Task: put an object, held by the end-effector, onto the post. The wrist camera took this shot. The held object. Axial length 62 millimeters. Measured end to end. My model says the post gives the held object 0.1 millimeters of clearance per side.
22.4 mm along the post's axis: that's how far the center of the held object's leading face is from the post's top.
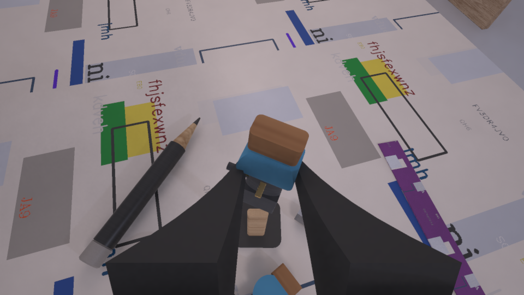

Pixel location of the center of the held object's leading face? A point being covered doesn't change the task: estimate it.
(259, 199)

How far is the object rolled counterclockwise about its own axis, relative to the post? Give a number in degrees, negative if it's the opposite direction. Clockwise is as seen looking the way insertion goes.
-21

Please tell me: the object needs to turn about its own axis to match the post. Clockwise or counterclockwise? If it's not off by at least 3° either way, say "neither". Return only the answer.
Counterclockwise

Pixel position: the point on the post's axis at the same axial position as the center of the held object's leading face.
(259, 199)

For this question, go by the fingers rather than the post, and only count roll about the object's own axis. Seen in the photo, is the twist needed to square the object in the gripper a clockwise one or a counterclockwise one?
It's a counterclockwise twist.

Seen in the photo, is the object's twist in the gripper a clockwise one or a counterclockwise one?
It's a clockwise twist.

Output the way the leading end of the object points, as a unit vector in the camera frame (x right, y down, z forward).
[-0.12, 0.53, 0.84]

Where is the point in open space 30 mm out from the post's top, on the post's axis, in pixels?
(259, 193)

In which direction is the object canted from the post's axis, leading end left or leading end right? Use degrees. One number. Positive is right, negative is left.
-4

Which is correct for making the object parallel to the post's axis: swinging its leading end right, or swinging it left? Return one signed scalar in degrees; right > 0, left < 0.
4

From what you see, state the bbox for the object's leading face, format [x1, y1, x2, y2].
[239, 184, 278, 214]

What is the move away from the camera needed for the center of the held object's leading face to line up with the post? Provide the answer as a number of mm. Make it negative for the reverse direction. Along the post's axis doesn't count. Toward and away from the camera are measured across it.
0.0

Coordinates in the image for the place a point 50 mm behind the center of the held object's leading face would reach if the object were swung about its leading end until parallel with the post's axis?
(263, 151)

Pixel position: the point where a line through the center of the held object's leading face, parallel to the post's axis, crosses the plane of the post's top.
(257, 212)
